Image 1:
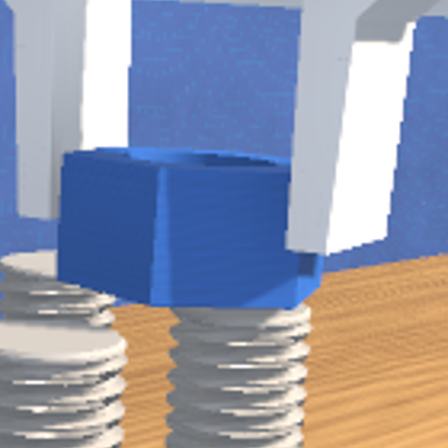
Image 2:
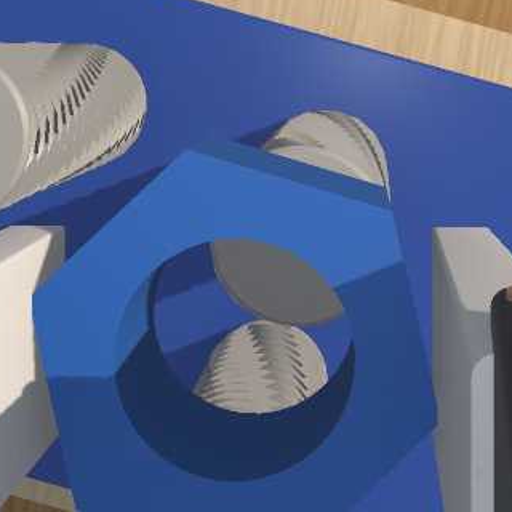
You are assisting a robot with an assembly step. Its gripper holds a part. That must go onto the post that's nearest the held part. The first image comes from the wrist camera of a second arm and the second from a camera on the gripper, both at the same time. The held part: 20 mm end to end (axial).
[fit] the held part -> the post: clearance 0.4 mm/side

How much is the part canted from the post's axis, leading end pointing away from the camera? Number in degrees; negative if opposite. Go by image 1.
-1
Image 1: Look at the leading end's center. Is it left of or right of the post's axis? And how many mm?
left, 8 mm
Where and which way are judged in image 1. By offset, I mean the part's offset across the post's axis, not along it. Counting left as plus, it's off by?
8 mm
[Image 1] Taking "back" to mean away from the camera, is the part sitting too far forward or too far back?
too far forward
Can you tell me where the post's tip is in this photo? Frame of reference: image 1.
x=241, y=304
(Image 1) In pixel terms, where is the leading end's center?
x=190, y=284
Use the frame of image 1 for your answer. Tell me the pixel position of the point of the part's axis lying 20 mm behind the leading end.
x=199, y=161
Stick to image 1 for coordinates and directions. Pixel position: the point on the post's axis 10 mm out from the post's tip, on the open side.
x=244, y=244
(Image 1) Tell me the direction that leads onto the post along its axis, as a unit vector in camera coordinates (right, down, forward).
[-0.03, 0.98, 0.19]
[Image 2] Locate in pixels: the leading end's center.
x=254, y=311
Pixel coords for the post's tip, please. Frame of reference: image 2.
x=299, y=237
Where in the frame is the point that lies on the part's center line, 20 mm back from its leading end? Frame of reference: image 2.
x=235, y=358
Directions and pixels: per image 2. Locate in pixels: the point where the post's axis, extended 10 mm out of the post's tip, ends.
x=293, y=253
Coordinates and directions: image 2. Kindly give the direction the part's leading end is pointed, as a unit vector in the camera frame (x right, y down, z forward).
[-0.01, 0.03, 1.00]
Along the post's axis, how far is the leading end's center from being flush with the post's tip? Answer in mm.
4 mm
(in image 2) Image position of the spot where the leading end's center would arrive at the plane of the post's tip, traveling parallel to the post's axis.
x=258, y=303
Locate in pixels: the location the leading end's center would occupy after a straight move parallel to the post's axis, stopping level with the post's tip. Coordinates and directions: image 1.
x=189, y=307
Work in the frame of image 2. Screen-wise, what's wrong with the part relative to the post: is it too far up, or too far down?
It's too far down on the screen.
